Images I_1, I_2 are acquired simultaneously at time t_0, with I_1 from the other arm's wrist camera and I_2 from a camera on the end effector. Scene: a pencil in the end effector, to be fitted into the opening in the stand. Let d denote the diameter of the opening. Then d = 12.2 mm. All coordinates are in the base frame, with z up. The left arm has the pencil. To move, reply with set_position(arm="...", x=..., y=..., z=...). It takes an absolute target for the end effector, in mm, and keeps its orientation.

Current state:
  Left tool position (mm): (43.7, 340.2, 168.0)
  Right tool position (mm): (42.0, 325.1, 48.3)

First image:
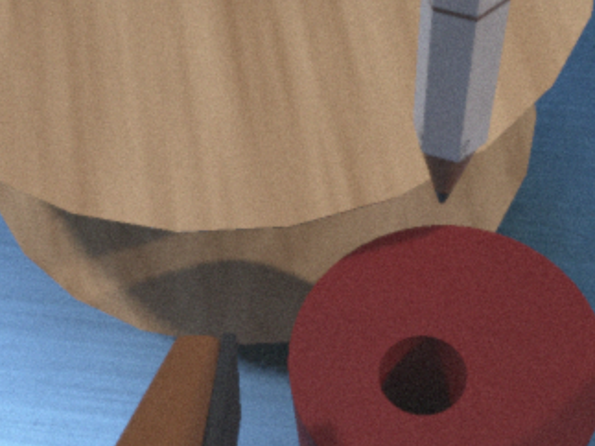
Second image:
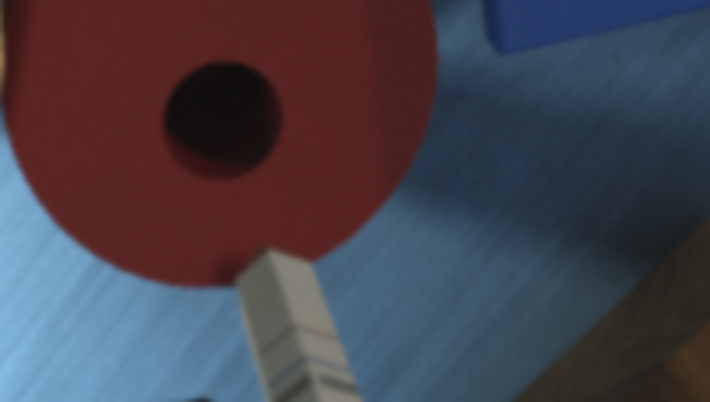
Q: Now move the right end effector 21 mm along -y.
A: set_position(arm="right", x=42.0, y=304.1, z=48.3)
